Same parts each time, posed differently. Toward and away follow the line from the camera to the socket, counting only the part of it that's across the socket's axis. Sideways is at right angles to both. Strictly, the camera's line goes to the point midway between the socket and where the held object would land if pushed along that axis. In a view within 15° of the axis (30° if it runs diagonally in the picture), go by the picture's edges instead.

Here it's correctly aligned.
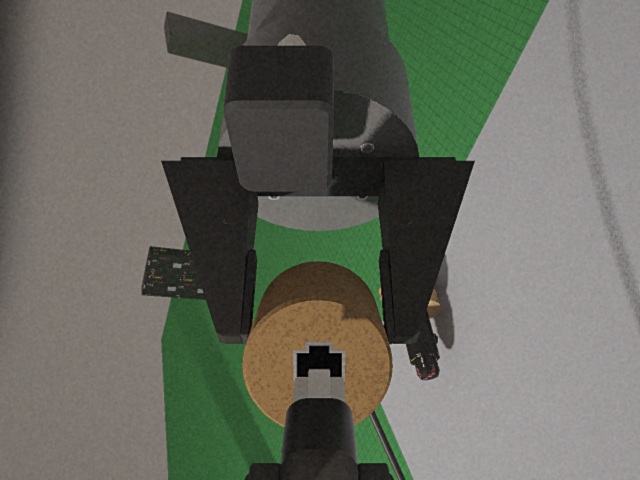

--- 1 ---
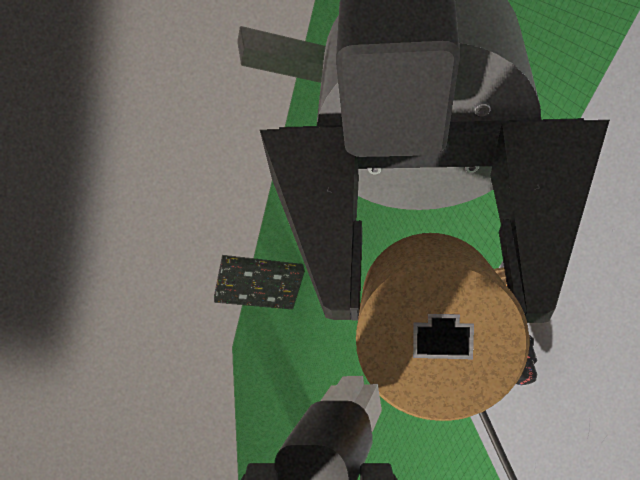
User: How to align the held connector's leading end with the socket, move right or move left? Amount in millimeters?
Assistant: right, 21.2 mm

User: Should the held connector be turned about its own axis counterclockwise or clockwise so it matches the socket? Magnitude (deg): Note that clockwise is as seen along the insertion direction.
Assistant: clockwise, 9 deg

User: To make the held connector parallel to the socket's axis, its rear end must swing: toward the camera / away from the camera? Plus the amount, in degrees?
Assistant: away, 3 deg

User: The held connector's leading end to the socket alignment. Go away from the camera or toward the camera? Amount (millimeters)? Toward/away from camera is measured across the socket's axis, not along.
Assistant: toward, 12.7 mm

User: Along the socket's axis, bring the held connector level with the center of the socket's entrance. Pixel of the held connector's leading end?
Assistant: [357, 391]

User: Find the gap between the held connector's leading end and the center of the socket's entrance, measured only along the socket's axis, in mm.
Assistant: 2.7 mm

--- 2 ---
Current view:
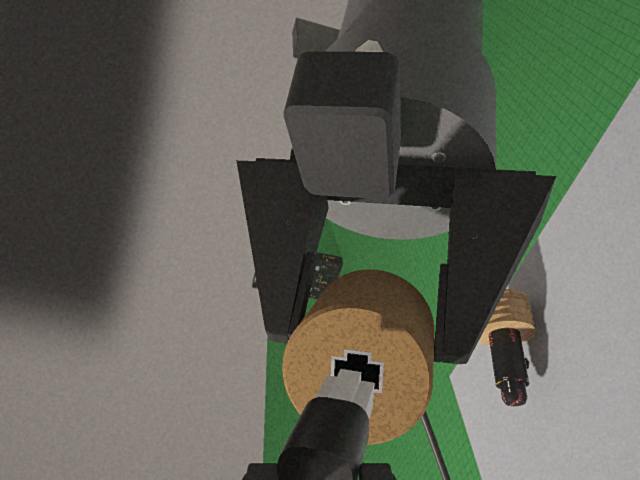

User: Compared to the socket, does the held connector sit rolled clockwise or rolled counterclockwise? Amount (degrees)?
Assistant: clockwise, 1 deg

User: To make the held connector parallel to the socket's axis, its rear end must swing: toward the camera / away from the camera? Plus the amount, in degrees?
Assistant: toward, 1 deg

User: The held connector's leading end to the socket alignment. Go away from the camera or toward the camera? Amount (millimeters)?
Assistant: away, 1.6 mm

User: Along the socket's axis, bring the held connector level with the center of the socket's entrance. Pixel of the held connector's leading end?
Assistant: [357, 368]

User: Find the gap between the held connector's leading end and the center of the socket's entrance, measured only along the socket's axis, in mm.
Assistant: 12.5 mm

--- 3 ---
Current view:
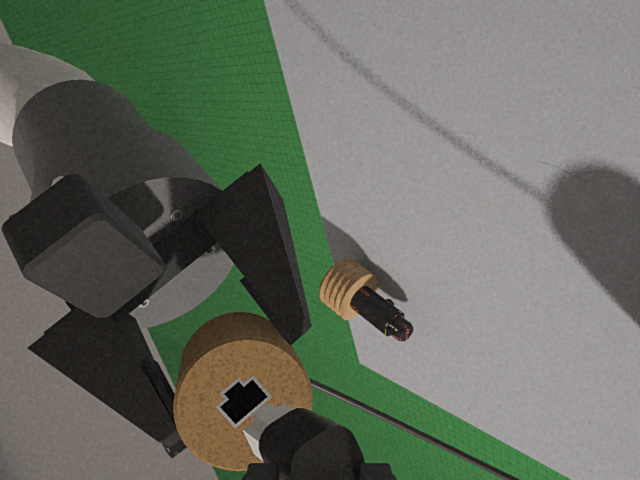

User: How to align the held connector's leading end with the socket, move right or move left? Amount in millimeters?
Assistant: left, 4.8 mm

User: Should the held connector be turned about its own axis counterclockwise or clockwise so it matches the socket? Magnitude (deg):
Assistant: counterclockwise, 15 deg

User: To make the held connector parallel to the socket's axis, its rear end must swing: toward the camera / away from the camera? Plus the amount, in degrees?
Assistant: away, 7 deg

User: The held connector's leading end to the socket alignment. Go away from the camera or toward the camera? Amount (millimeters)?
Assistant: away, 2.4 mm

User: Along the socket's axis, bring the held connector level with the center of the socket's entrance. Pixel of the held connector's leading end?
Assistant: [258, 389]

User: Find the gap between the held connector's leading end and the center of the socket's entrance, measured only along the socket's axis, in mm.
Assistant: 27.5 mm

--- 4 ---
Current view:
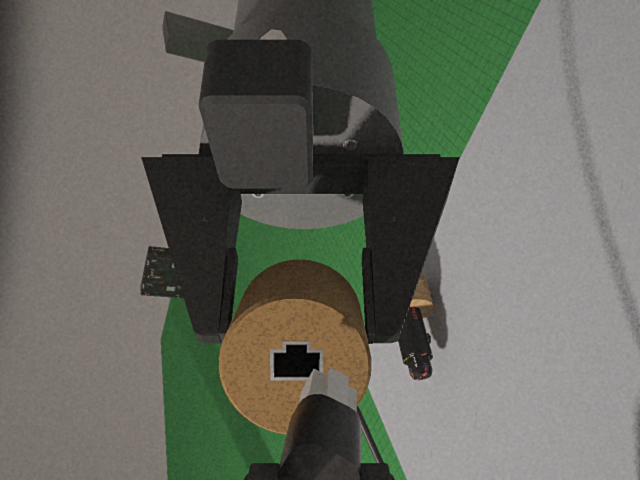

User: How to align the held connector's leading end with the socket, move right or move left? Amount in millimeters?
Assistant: left, 8.4 mm

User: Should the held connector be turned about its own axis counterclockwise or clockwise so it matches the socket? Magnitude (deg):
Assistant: counterclockwise, 27 deg

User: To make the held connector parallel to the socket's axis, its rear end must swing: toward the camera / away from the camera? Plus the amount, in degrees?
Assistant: 0 deg

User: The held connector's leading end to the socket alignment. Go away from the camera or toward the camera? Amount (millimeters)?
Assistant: toward, 0.9 mm

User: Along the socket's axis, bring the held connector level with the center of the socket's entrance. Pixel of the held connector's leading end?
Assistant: [328, 369]

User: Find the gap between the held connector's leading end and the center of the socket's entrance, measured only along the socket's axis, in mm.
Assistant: 11.3 mm

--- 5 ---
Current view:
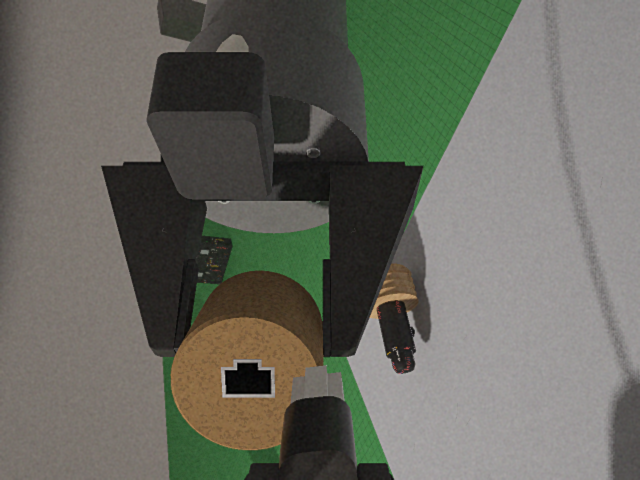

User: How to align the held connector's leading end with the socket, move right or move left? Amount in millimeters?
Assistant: left, 17.7 mm

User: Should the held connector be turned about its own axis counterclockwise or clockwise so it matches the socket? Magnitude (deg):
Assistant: clockwise, 7 deg

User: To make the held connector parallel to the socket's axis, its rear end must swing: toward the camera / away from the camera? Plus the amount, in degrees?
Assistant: 0 deg

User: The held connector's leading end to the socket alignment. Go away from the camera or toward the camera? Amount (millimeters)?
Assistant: away, 6.9 mm

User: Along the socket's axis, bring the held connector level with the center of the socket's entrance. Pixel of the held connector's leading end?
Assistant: [318, 366]

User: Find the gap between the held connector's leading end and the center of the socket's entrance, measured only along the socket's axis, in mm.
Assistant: 10.0 mm

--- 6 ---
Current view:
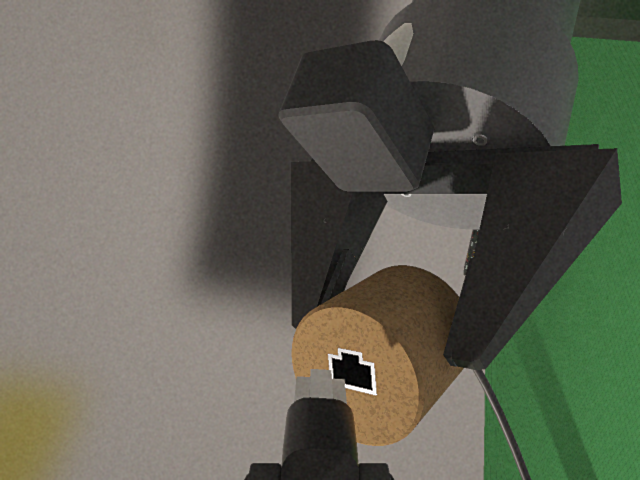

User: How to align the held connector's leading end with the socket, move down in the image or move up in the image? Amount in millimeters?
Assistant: down, 2.0 mm

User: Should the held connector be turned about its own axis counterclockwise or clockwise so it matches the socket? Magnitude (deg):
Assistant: counterclockwise, 9 deg

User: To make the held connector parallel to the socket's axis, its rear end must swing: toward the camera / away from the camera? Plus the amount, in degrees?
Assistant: away, 27 deg

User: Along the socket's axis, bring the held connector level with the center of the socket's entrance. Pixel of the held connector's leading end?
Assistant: [347, 367]

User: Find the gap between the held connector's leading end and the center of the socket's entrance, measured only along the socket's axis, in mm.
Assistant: 13.0 mm
